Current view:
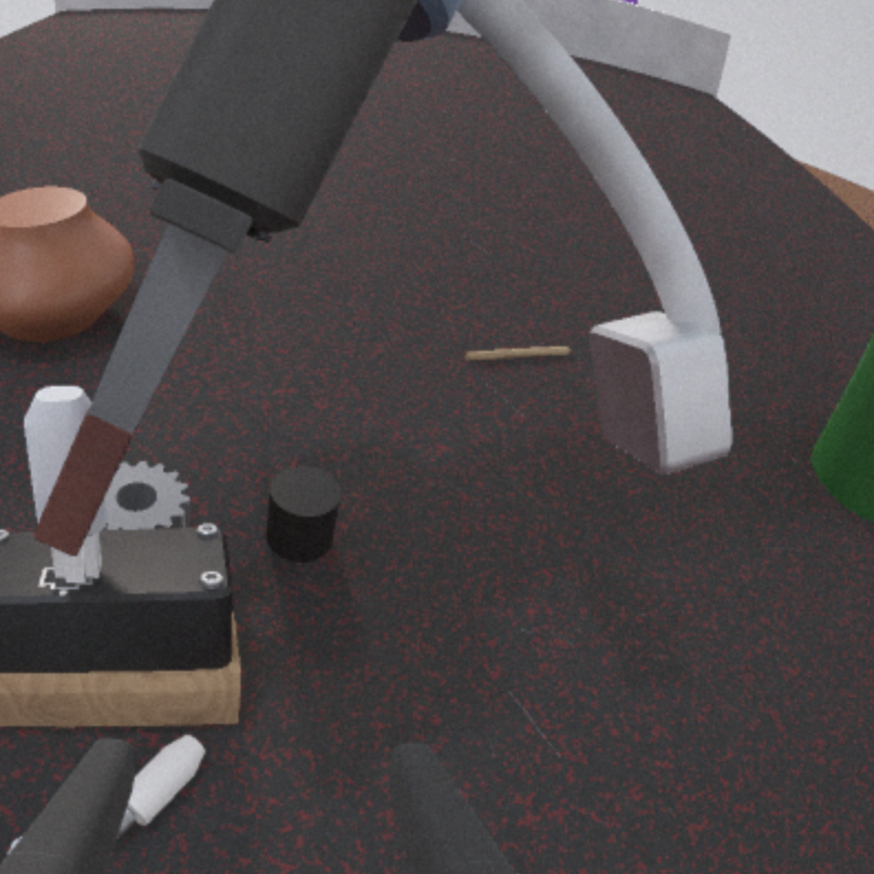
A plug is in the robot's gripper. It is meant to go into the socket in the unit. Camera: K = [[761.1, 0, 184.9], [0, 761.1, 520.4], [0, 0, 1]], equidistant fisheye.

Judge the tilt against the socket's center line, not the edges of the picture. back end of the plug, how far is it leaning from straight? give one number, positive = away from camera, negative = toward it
-7°

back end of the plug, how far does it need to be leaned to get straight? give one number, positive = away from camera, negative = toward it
+7°

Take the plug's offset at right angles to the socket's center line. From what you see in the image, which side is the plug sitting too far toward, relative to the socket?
The right
